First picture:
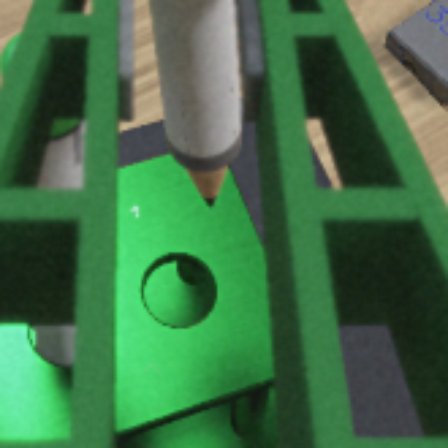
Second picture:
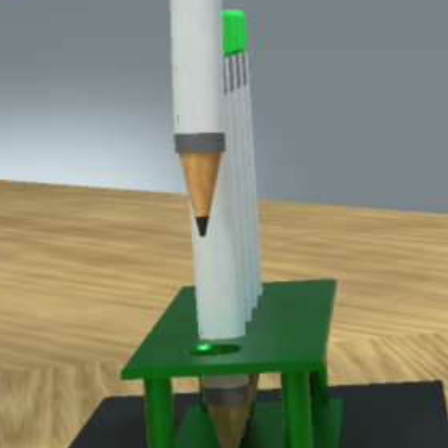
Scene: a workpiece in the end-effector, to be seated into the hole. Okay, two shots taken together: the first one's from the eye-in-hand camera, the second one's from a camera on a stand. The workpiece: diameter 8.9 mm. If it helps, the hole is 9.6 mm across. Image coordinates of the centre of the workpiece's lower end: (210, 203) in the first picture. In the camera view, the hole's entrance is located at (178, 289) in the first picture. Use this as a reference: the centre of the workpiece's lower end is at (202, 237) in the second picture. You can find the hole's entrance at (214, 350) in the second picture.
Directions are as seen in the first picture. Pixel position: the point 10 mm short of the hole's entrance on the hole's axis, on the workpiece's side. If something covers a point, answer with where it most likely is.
(180, 253)

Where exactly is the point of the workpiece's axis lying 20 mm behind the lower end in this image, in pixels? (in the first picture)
(201, 113)

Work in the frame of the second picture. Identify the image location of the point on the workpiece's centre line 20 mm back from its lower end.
(199, 122)

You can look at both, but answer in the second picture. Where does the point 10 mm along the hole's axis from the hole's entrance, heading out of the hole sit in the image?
(210, 295)

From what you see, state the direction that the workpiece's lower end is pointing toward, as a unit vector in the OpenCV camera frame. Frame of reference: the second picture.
[0.02, 1.00, 0.10]

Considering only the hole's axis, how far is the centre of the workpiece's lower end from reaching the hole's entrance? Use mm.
21.0 mm

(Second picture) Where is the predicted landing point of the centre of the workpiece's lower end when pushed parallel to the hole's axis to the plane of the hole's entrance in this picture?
(210, 354)

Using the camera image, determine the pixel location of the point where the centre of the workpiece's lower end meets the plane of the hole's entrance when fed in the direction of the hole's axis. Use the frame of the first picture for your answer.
(204, 283)

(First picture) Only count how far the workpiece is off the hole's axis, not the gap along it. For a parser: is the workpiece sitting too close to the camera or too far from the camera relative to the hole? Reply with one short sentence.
It is too far from the camera.

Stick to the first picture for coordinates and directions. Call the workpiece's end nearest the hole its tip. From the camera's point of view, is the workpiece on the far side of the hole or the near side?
The far side
